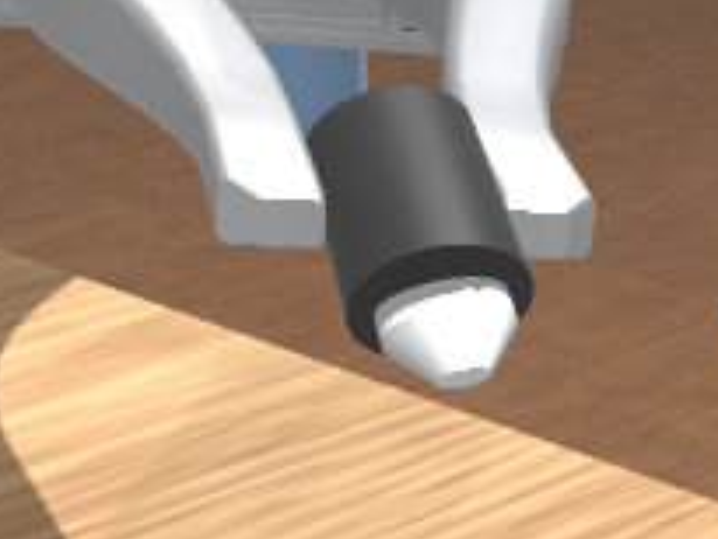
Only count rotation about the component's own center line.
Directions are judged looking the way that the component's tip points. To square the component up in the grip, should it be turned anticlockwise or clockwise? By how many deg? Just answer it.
anticlockwise, 16 degrees
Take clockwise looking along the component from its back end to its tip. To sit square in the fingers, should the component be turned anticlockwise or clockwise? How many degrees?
anticlockwise, 16 degrees
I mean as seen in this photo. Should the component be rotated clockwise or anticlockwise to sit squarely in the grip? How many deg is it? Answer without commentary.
clockwise, 16 degrees
